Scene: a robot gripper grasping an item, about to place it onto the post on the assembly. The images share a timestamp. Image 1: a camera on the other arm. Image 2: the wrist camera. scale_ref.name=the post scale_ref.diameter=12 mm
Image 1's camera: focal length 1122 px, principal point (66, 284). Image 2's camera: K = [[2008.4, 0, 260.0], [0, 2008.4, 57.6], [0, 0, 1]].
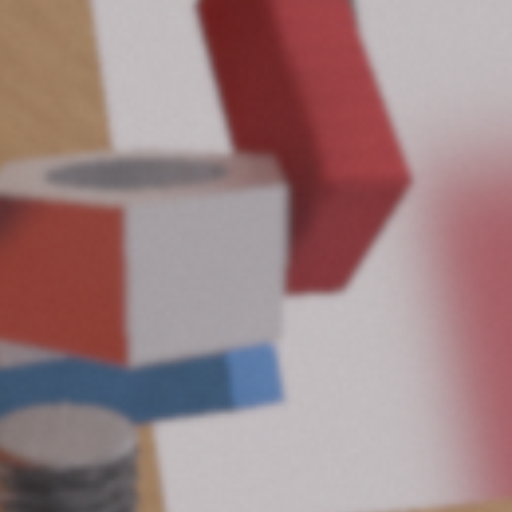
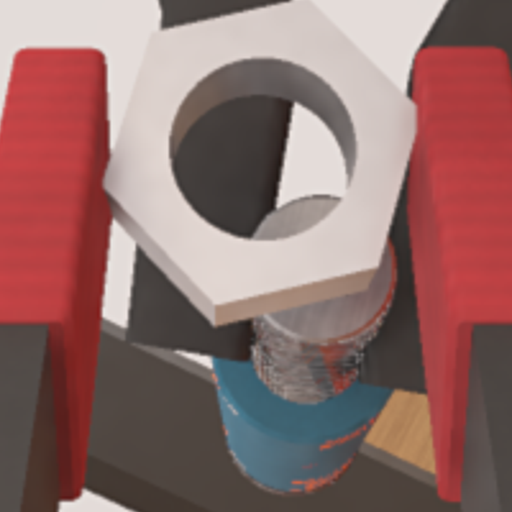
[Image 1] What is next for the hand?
Shift the item 5.6 mm left and 3.7 mm away from the camera. Then guide it straight on.
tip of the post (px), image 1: (62, 430)
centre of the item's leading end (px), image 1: (138, 316)
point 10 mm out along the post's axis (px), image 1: (60, 303)
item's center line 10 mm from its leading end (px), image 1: (135, 175)
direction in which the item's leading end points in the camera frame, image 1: [0.04, 0.96, 0.27]
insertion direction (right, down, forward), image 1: [0.01, 0.97, 0.26]
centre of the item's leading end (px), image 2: (258, 179)
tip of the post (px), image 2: (321, 267)
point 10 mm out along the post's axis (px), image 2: (325, 244)
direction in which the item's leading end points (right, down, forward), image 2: [-0.03, 0.27, 0.96]
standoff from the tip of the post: 10.1 mm
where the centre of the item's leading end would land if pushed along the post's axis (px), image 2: (259, 206)
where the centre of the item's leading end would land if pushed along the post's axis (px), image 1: (138, 449)
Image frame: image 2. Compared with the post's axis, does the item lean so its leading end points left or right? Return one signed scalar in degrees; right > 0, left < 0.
-2
